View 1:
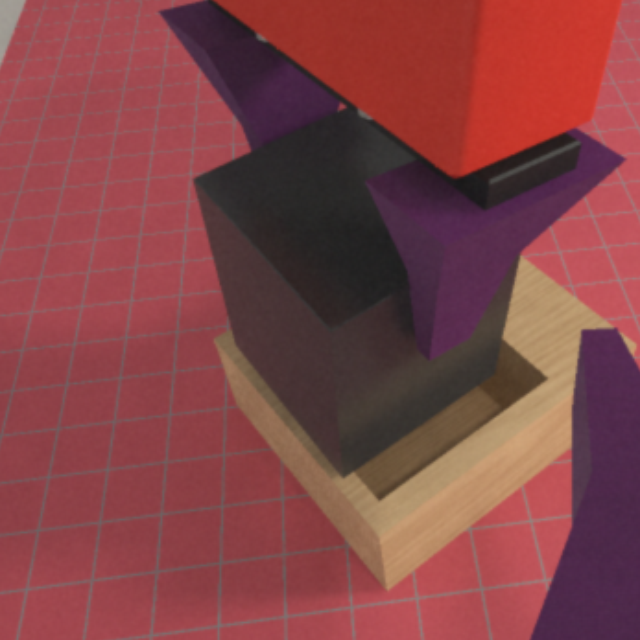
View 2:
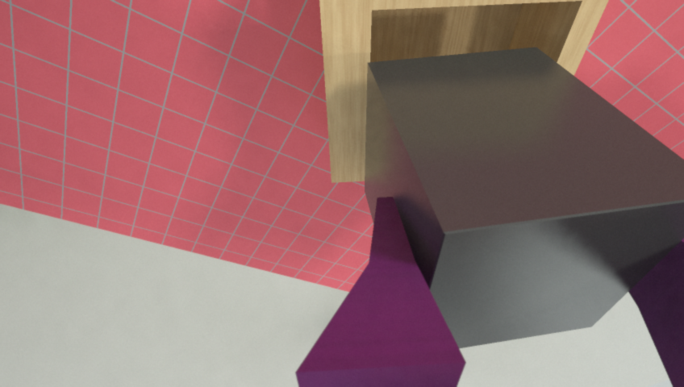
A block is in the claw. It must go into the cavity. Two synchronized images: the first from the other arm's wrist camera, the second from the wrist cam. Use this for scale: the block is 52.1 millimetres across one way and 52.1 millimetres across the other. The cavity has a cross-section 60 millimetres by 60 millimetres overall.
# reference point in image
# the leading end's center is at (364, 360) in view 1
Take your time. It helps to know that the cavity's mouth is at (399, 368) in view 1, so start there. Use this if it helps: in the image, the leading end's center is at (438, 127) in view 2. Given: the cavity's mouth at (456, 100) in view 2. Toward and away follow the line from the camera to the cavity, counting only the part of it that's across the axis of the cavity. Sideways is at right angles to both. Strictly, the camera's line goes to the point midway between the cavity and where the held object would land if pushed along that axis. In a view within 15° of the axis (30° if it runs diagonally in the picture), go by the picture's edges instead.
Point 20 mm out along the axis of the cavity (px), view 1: (396, 323)
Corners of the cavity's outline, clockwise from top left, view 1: (255, 358), (415, 263), (548, 378), (379, 501)
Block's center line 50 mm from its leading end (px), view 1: (361, 241)
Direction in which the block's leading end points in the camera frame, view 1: [-0.04, 0.59, 0.81]
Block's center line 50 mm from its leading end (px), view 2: (506, 240)
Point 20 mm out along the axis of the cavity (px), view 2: (474, 134)
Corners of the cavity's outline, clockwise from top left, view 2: (371, 10), (582, 0), (515, 162), (366, 170)
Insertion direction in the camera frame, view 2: [-0.05, -0.71, 0.71]
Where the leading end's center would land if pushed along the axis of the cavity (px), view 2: (436, 120)
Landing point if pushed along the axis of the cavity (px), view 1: (365, 370)
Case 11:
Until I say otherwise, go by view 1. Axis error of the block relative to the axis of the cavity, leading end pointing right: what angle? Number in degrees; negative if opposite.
-3.3
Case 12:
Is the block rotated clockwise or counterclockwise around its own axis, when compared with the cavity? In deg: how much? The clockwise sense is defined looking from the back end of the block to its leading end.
0.0°
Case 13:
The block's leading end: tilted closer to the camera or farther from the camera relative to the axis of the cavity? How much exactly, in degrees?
Farther, 4.6°
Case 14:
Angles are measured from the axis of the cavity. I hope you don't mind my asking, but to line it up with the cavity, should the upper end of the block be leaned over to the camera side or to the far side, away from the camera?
Far side
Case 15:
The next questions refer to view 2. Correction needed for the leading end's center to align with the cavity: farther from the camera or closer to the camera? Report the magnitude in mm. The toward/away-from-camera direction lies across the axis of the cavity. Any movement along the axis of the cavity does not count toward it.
Closer, 4.0 mm
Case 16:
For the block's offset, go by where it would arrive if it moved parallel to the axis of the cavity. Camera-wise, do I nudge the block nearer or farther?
nearer
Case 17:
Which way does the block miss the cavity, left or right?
left
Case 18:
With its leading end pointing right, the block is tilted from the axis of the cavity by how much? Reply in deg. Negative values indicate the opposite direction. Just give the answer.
-5.0
